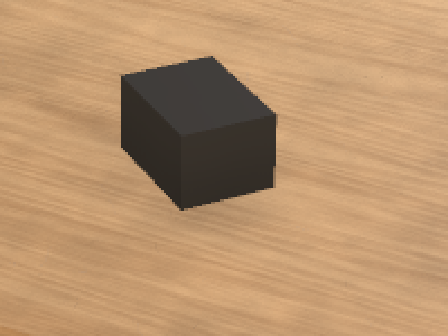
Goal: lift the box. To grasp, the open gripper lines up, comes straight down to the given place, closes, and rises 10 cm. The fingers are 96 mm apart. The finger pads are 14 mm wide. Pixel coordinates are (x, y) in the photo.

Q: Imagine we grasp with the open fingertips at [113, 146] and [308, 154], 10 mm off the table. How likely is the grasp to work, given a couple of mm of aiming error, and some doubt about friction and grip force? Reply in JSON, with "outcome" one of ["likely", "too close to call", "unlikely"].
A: {"outcome": "likely"}
